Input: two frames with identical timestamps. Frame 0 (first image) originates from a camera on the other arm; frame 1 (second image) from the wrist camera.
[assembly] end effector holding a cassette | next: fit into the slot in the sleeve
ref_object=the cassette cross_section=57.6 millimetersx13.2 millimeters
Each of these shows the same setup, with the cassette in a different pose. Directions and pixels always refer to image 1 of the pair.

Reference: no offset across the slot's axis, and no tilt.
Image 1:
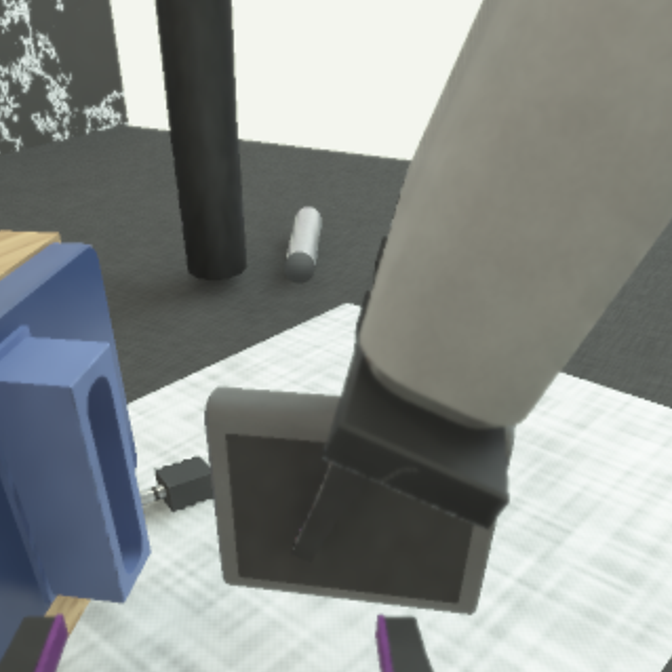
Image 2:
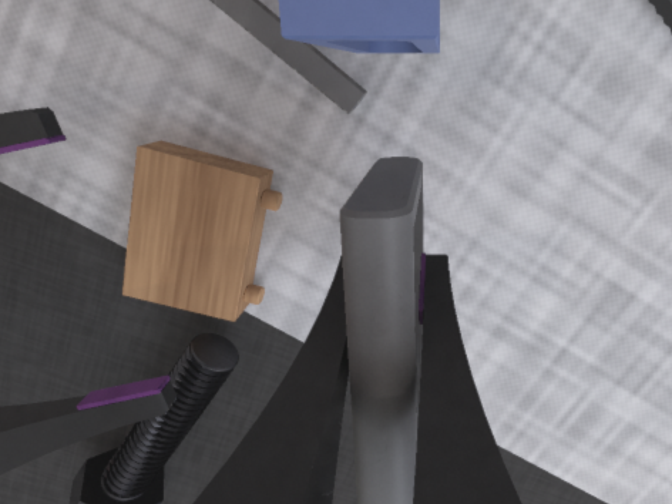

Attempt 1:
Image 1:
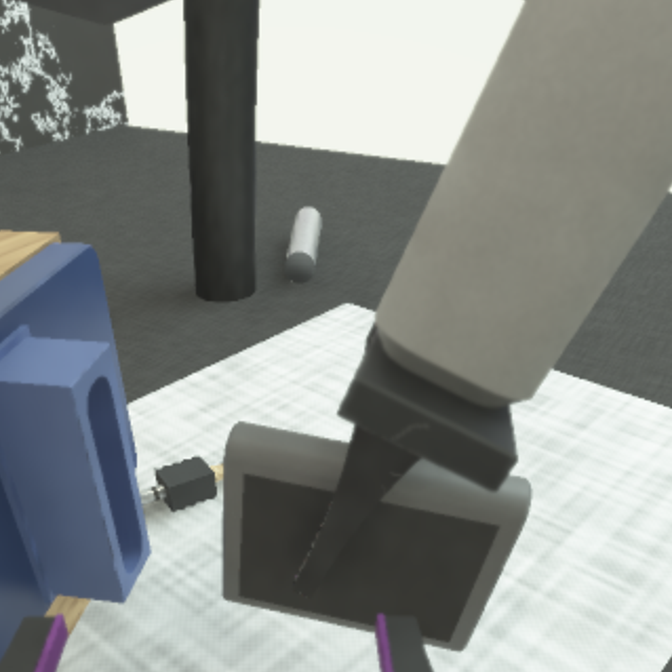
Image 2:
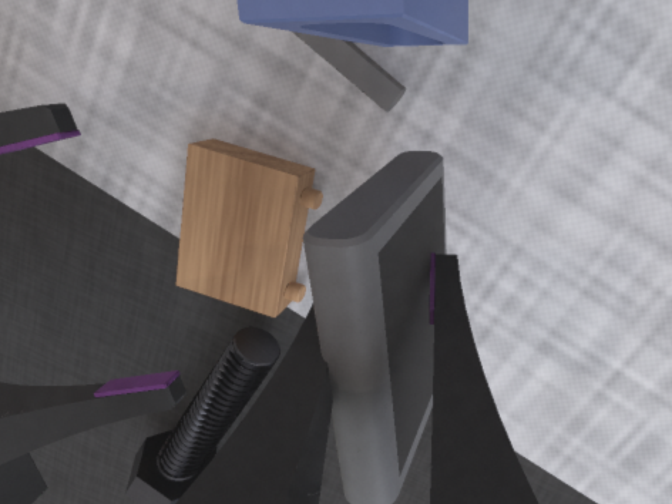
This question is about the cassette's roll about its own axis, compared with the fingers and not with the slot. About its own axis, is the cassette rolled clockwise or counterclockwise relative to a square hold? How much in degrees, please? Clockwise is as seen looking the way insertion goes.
Counterclockwise, 15.2°
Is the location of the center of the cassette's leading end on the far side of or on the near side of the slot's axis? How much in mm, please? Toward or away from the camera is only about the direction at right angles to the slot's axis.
0.0 mm
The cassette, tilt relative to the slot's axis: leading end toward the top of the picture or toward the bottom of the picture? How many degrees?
Up, 5.8°
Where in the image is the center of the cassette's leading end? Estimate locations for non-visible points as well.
(228, 518)
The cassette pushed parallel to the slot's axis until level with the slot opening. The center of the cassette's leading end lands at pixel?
(116, 506)
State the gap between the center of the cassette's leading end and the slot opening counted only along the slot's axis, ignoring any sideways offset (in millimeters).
30.5 mm

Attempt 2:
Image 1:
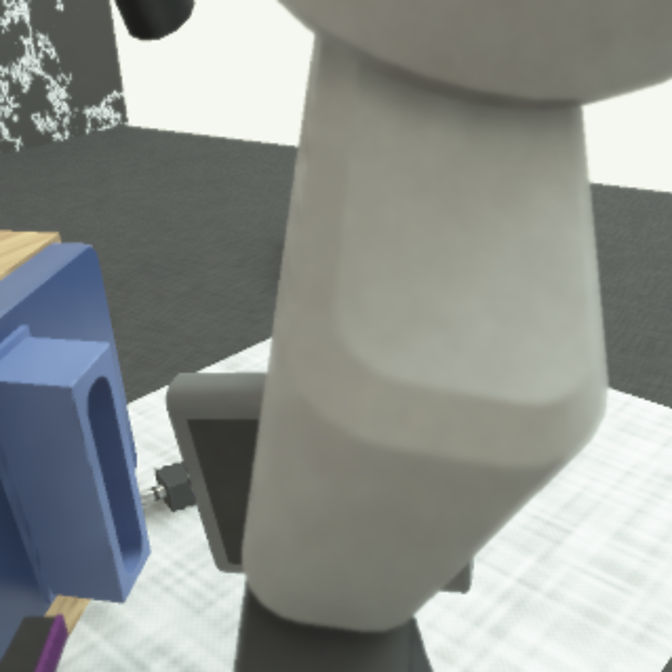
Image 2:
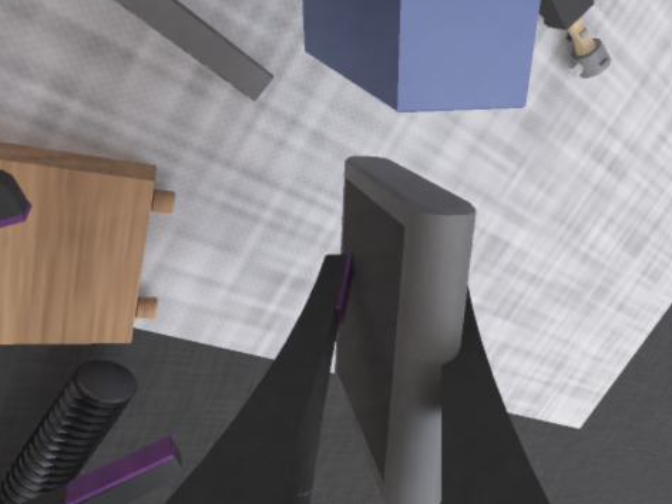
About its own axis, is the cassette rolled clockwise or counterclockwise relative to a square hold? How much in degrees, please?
Clockwise, 24.9°
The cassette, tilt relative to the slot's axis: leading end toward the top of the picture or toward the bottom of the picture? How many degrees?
Down, 2.8°
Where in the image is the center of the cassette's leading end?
(201, 480)
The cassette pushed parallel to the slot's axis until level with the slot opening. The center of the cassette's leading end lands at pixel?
(119, 472)
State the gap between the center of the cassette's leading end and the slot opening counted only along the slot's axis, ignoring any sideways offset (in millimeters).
22.3 mm

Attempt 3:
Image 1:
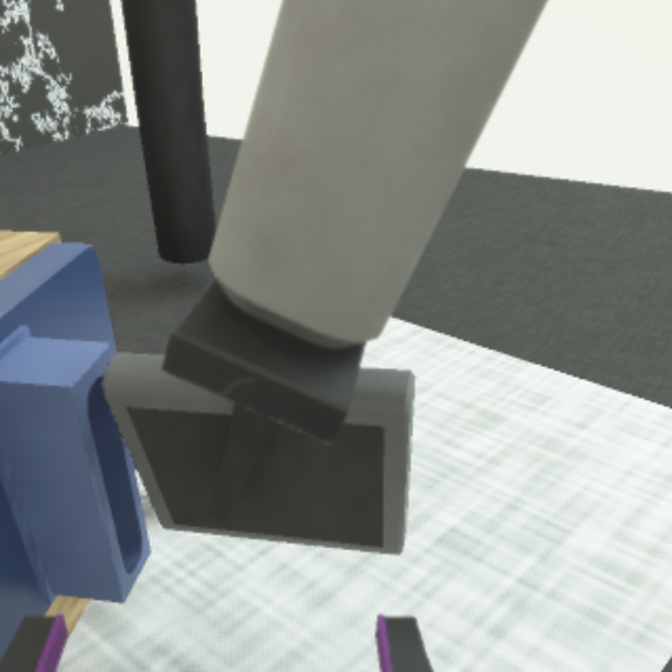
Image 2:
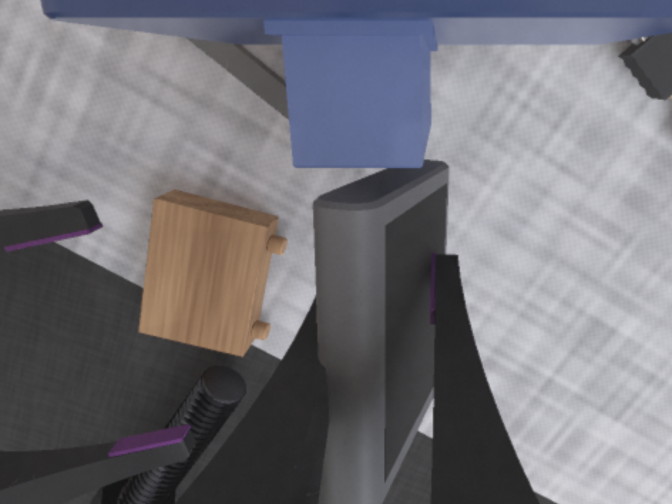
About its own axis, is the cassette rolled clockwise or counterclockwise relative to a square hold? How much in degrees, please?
Counterclockwise, 15.5°
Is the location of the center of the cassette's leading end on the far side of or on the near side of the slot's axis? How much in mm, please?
Near side, 1.7 mm
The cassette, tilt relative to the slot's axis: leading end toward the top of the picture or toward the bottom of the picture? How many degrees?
Down, 0.2°
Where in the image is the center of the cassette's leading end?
(142, 450)
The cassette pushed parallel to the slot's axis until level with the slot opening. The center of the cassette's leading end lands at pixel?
(117, 448)
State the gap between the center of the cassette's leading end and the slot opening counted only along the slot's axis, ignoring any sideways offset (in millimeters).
6.7 mm
